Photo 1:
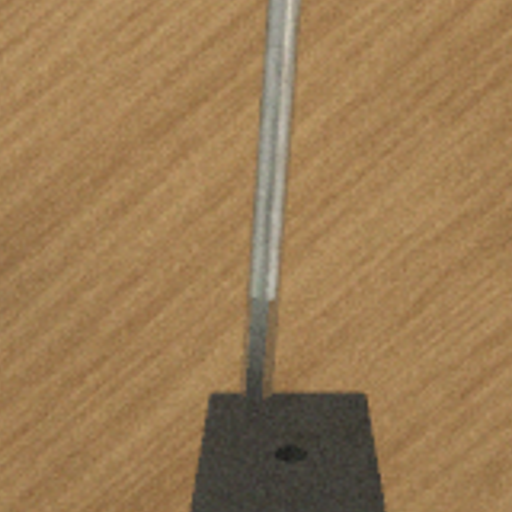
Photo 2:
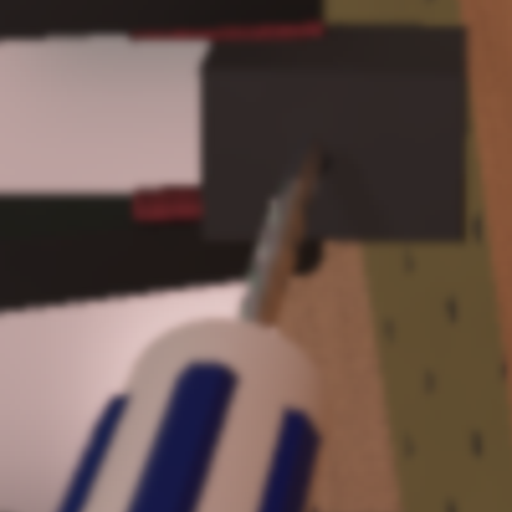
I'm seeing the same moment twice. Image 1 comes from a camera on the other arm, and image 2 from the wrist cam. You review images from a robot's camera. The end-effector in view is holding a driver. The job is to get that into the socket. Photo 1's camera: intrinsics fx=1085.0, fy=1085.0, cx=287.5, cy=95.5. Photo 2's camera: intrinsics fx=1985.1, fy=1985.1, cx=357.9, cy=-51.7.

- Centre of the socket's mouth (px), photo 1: (290, 454)
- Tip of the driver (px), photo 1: (256, 394)
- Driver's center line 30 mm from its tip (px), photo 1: (279, 77)
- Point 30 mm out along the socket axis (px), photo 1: (291, 137)
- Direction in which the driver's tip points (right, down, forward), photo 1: [-0.07, 0.98, 0.21]
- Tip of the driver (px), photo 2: (310, 148)
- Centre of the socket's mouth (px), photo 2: (313, 161)
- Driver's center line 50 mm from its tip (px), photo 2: (211, 458)
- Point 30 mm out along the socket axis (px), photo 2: (285, 293)
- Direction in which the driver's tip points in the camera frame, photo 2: [0.11, -0.31, 0.95]
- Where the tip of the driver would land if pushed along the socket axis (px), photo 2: (315, 127)
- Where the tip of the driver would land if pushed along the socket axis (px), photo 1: (256, 452)
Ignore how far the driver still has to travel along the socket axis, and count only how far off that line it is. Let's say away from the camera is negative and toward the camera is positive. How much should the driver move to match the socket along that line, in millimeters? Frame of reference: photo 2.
-3.2 mm
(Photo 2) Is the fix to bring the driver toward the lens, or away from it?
Away from the lens, 3.2 mm.
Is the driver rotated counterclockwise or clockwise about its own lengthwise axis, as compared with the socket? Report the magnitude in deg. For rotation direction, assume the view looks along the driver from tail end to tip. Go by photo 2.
Can't tell exactly from this view: probably between 10° clockwise and 26° counterclockwise. I'd look again from closer, or from another side.
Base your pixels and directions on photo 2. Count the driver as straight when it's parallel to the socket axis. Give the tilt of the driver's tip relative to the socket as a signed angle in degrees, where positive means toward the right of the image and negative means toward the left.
+2°
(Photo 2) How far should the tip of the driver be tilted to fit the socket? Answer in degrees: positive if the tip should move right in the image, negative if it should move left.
-2°
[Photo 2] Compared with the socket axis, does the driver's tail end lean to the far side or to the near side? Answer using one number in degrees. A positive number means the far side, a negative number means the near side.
+5
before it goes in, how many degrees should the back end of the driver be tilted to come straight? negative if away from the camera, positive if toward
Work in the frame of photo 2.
+5°
